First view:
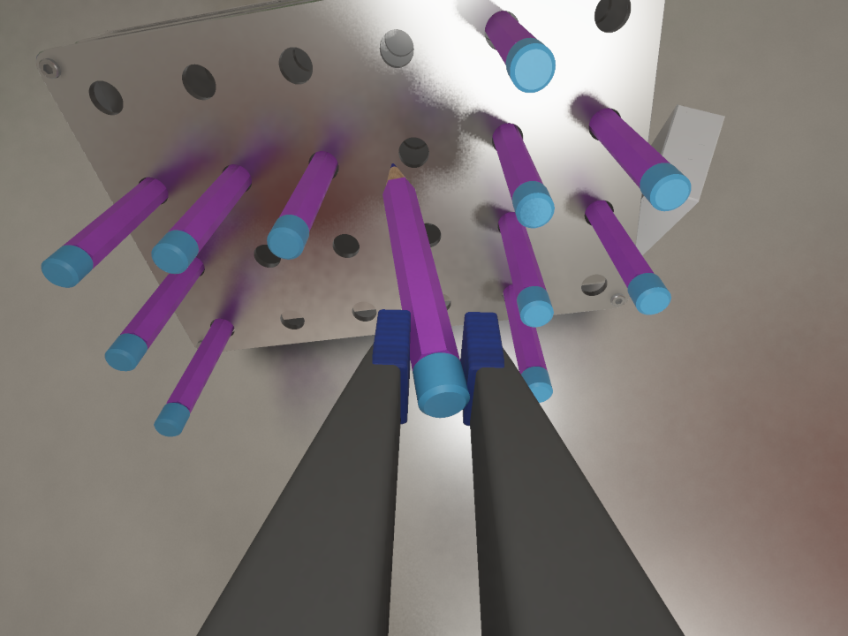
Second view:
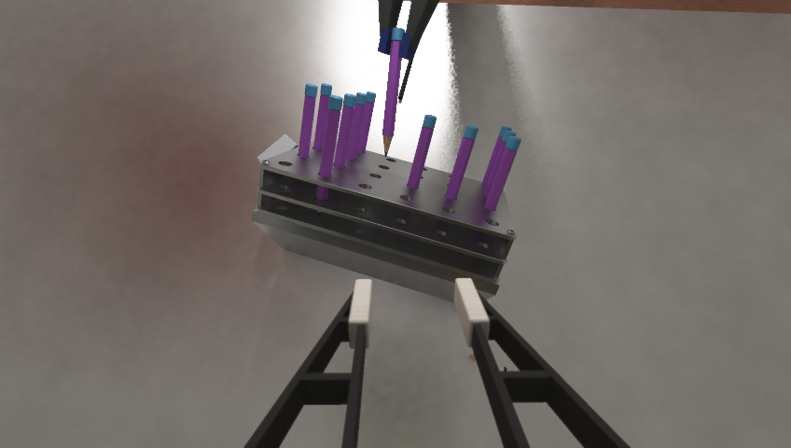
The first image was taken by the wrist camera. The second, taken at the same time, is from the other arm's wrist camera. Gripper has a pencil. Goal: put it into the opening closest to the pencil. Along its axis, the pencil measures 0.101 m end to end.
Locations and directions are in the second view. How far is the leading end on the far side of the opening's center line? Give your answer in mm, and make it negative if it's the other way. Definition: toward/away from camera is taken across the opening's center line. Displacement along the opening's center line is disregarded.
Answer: -4.6
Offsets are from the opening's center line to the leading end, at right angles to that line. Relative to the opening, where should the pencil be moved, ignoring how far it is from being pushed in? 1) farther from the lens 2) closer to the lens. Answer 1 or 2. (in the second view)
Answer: 1
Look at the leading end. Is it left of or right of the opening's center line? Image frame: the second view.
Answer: Right
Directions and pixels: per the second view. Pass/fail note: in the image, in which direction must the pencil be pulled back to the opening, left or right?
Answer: Left
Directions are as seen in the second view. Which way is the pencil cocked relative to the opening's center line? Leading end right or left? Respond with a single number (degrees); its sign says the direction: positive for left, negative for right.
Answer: -7
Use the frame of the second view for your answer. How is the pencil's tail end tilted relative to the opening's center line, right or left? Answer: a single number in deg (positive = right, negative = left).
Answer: -7
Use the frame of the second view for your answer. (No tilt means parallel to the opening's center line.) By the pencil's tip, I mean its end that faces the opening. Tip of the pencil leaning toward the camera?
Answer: Yes
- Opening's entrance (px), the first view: [413, 152]
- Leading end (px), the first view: [392, 164]
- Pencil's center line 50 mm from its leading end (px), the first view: [411, 250]
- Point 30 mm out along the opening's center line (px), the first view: [411, 183]
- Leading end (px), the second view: [385, 157]
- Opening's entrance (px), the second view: [375, 175]
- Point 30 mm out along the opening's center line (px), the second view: [382, 143]
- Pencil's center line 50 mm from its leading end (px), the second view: [391, 96]
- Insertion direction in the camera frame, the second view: [-0.22, 0.89, 0.41]
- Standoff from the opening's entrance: 19.8 mm
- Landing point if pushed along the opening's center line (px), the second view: [380, 178]
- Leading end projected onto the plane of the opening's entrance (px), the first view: [396, 145]
